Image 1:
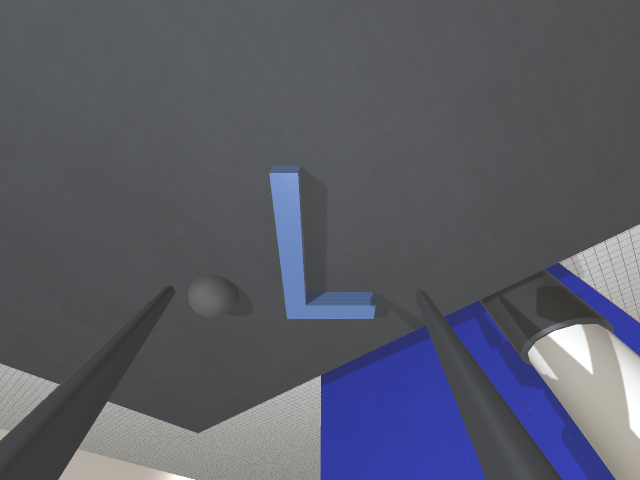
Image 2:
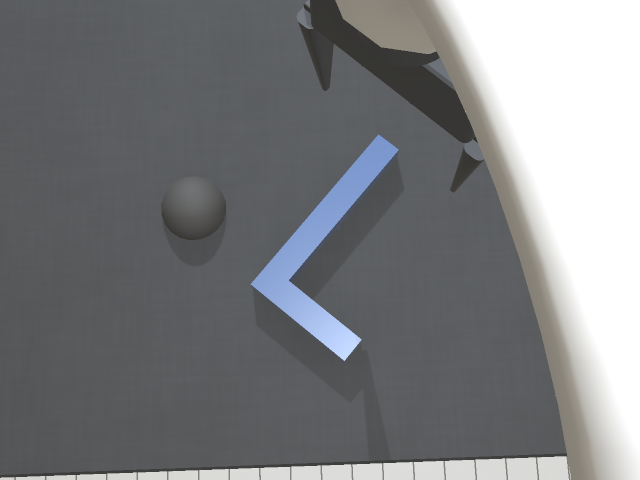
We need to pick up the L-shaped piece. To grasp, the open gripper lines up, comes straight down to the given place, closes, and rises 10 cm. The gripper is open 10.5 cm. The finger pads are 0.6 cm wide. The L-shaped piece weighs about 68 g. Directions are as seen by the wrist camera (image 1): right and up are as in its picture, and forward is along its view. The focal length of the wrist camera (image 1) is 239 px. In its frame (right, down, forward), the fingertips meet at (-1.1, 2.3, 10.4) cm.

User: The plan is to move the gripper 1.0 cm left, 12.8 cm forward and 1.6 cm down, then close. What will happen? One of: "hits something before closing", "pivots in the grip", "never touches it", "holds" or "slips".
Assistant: holds

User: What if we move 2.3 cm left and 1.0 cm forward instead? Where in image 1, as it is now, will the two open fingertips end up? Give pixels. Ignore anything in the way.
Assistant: (138, 285) and (358, 289)

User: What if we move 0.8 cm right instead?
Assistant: (192, 289) and (433, 293)

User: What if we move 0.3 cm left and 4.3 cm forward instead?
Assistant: (211, 275) and (382, 278)

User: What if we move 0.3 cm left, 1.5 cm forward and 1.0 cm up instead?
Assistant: (187, 262) and (398, 266)

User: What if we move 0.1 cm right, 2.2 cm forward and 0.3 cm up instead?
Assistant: (201, 275) and (401, 279)

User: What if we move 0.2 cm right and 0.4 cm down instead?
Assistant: (178, 299) and (419, 304)

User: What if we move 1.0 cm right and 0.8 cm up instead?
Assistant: (197, 272) and (439, 276)
